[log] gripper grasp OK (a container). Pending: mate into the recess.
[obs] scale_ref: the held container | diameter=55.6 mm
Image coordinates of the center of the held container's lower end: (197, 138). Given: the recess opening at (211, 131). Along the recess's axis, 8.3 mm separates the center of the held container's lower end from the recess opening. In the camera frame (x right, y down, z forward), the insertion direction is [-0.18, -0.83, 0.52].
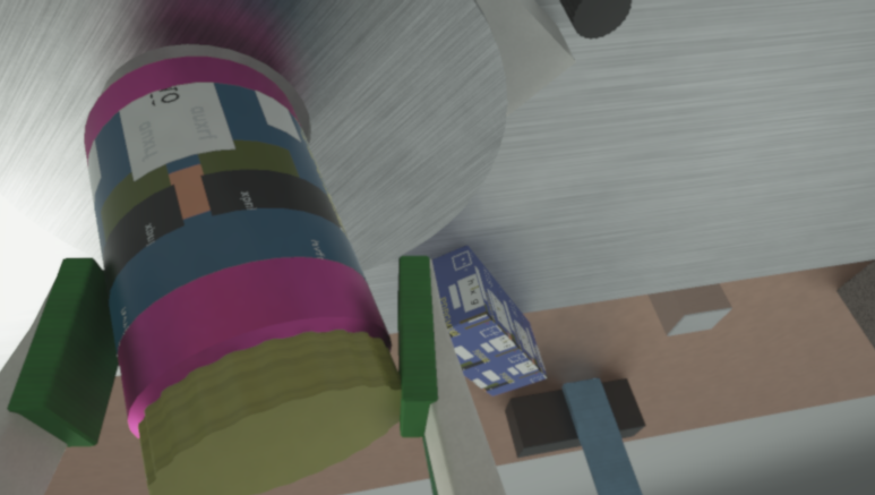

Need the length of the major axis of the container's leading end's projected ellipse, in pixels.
196 px

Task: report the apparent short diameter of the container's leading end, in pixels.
142 px

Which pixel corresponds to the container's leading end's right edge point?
(287, 135)

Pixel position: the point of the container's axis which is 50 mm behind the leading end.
(240, 281)

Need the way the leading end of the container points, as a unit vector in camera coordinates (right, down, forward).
[-0.39, -0.80, 0.47]

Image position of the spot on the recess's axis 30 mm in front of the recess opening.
(209, 209)

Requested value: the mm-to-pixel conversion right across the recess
3.6

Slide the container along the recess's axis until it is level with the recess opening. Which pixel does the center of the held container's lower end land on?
(198, 117)

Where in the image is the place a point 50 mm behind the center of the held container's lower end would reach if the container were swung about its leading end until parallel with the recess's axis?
(192, 289)

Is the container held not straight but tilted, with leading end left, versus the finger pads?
yes

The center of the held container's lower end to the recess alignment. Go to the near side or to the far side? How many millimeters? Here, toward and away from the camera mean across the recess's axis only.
far side, 4.7 mm

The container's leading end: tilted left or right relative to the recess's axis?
left

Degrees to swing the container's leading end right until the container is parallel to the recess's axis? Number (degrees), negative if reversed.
12
